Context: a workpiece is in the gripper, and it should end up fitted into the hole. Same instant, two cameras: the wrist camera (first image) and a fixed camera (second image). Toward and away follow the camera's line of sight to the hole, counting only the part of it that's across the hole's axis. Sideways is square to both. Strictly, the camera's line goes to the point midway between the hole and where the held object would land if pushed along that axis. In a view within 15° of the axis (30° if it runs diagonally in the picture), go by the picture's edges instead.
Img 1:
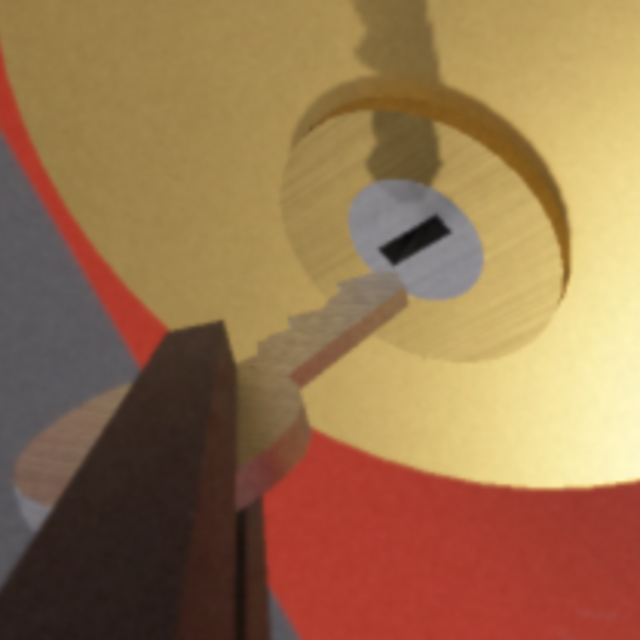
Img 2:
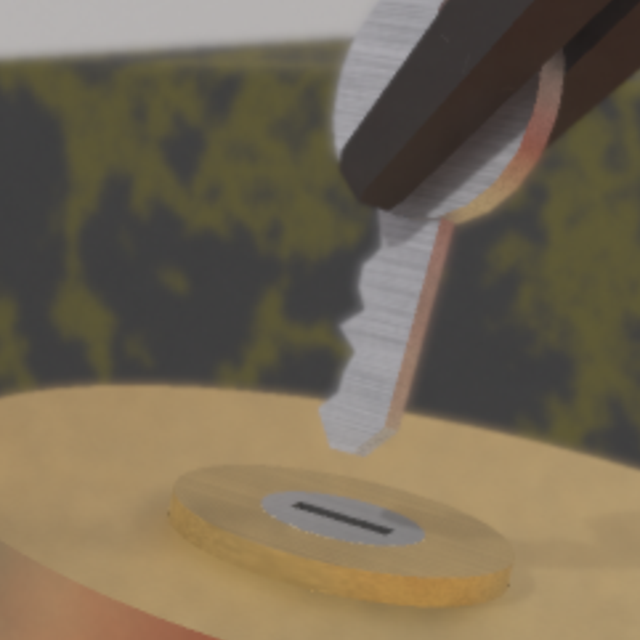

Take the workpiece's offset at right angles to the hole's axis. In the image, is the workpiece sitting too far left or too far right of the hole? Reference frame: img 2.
Left
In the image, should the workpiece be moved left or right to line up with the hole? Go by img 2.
Right
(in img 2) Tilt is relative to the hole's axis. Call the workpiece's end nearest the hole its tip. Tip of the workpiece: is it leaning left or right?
Left.
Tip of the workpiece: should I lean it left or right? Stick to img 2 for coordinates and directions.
Right.
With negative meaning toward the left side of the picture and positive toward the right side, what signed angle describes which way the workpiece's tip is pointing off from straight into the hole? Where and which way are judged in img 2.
-4°
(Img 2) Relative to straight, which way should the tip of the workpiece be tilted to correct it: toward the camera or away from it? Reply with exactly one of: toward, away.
away
